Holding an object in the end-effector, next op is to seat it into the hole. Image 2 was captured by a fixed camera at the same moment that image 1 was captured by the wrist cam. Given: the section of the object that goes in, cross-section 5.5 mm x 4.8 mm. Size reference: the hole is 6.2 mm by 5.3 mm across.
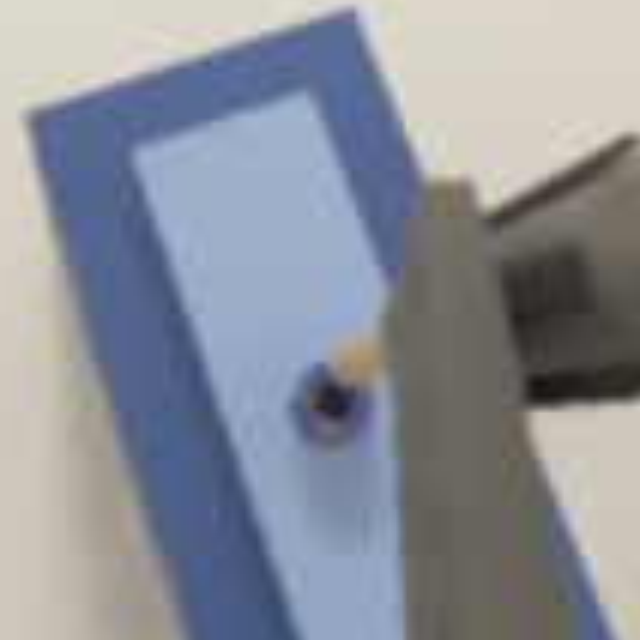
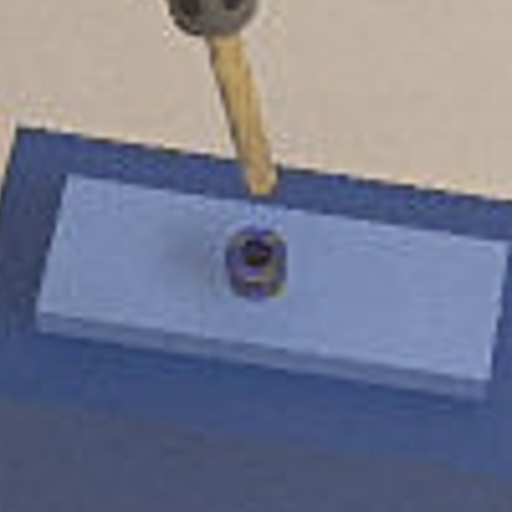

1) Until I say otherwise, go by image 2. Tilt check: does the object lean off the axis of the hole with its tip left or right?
right
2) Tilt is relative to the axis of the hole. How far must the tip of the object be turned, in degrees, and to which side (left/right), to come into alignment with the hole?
6 degrees, left
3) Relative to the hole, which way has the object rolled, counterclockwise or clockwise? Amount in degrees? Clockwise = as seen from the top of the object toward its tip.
Hard to tell from this view: somewhere between 37° clockwise and 3° clockwise. I'd look again from closer, or from another side.
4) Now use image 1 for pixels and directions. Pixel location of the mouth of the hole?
(334, 400)
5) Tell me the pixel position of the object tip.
(349, 364)
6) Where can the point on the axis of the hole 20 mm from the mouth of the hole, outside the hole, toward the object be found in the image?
(352, 377)
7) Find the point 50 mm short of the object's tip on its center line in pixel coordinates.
(445, 335)
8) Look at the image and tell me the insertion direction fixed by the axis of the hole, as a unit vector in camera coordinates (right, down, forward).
[0.01, 0.36, 0.93]
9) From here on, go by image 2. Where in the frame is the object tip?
(260, 181)
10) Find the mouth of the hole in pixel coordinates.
(256, 253)
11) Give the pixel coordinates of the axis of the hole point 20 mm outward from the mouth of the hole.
(254, 196)
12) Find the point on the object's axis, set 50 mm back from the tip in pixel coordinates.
(218, 17)
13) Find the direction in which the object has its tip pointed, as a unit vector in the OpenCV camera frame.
[0.08, 0.49, 0.87]
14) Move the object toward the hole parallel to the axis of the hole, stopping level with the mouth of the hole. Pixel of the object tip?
(263, 251)
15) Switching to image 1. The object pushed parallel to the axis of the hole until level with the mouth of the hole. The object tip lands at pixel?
(328, 393)
